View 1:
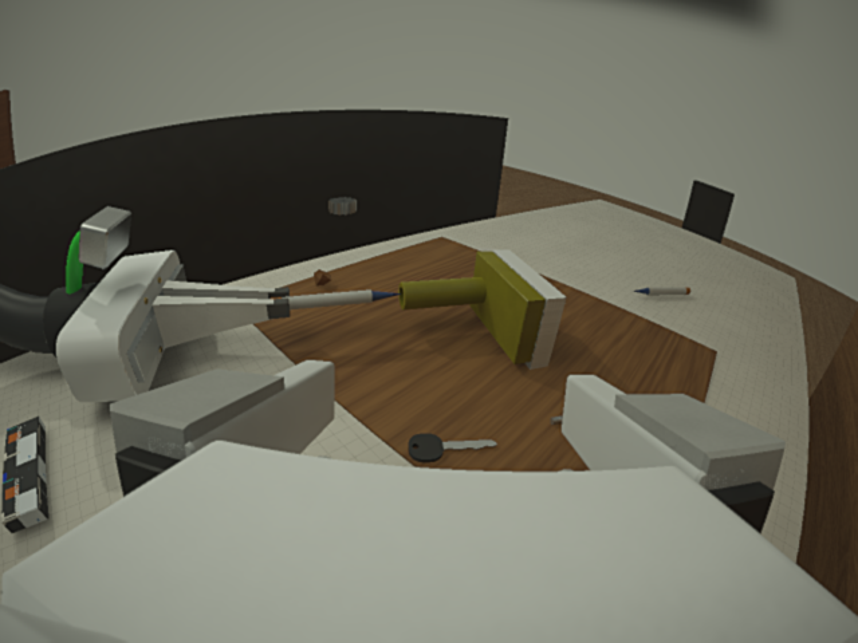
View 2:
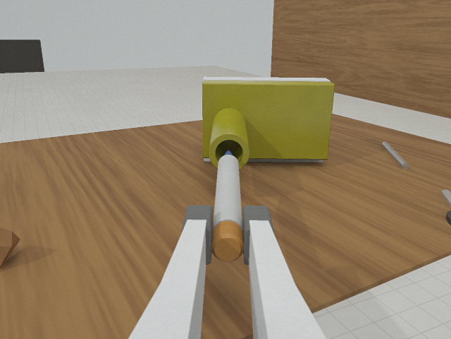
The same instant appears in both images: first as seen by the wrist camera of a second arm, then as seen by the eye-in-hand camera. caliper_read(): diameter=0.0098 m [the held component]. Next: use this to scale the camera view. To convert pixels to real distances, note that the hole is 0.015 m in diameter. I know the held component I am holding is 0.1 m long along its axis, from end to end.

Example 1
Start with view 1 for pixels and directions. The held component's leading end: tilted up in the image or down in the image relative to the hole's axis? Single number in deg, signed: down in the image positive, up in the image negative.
0.0

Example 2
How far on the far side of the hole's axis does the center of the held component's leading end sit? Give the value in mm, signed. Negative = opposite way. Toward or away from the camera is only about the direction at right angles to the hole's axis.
-1

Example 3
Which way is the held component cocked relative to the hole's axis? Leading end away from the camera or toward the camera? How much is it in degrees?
Toward, 0.1°
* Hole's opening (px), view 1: (401, 296)
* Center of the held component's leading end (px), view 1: (399, 294)
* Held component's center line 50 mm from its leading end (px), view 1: (335, 299)
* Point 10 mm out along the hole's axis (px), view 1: (388, 297)
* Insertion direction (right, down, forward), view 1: [0.95, -0.09, 0.31]
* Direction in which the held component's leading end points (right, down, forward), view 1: [0.95, -0.09, 0.30]
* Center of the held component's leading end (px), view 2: (228, 150)
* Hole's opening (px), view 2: (229, 153)
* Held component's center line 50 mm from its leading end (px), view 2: (228, 186)
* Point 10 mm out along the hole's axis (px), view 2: (229, 159)
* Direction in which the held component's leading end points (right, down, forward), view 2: [0.01, -0.34, 0.94]
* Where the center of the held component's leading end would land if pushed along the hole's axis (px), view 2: (228, 149)
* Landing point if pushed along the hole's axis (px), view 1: (401, 293)
